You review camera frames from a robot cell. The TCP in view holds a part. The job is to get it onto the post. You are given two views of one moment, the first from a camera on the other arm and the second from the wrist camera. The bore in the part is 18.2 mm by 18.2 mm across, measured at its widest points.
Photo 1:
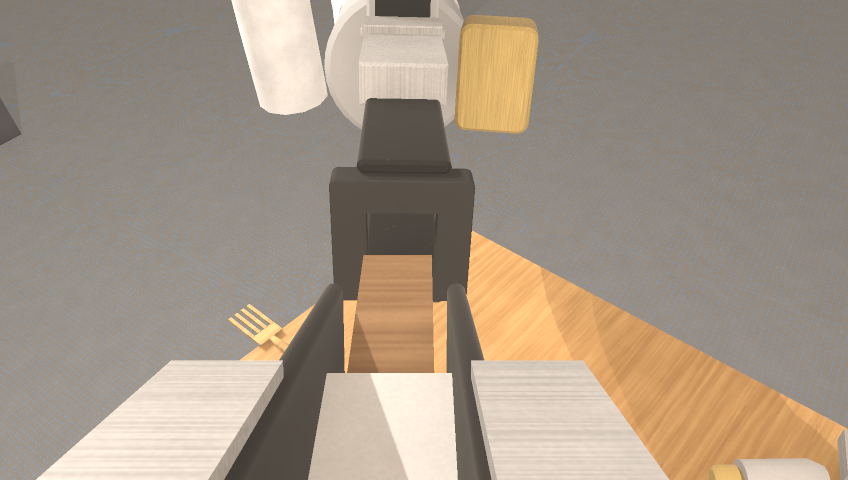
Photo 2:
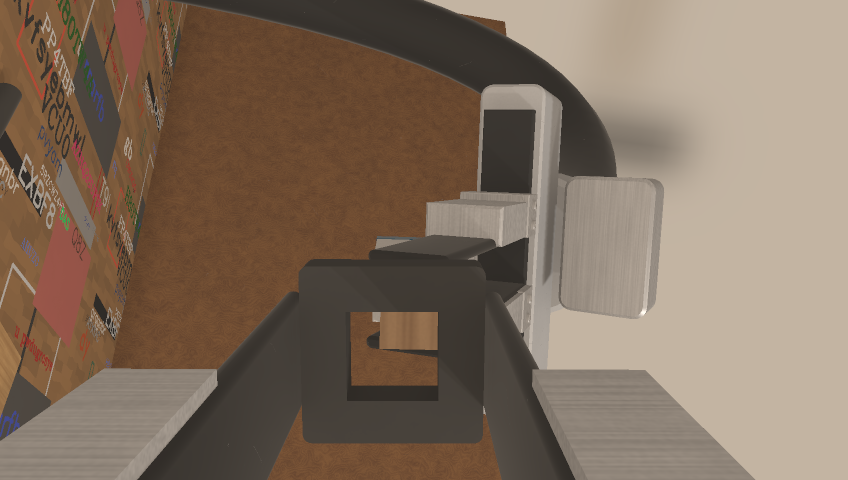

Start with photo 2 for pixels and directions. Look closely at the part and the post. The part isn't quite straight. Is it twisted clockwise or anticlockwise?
anticlockwise
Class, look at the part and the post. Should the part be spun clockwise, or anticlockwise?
clockwise
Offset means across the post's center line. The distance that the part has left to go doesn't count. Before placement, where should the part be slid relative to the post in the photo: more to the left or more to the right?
It should be slid more to the right.
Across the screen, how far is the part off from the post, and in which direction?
4.2 mm to the left
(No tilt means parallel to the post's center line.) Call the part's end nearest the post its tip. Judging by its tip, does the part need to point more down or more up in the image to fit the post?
down
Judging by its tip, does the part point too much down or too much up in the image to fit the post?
up
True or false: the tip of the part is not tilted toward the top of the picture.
False
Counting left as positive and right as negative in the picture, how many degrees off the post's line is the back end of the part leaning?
2.6°
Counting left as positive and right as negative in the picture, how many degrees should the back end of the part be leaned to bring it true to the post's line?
-2.6°
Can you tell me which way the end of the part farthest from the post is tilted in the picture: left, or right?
Left
